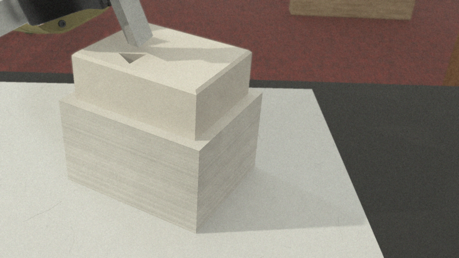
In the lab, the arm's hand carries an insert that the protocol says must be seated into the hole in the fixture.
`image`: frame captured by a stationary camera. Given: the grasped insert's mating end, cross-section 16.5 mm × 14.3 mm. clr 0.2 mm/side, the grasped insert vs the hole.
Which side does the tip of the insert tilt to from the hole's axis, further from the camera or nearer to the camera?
Nearer
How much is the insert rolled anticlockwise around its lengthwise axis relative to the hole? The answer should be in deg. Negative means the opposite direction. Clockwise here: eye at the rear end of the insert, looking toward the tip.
2
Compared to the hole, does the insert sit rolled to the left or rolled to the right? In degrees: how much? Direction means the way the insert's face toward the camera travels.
2 degrees right
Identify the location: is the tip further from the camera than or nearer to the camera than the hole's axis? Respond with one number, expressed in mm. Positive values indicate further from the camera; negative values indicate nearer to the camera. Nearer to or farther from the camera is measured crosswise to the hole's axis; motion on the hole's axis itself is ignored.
2
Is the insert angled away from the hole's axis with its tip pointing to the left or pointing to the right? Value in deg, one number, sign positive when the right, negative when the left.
20
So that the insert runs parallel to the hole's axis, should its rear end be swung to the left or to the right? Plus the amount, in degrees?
20 degrees right
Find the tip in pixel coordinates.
(140, 42)
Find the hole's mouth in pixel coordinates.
(131, 57)
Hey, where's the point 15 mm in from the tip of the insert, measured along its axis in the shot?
(130, 19)
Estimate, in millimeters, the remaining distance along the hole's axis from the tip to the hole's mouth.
9 mm
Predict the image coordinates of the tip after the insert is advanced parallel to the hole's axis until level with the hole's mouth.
(140, 55)
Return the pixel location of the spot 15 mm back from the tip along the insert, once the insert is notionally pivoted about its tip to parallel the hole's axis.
(139, 18)
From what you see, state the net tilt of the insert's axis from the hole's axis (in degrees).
21
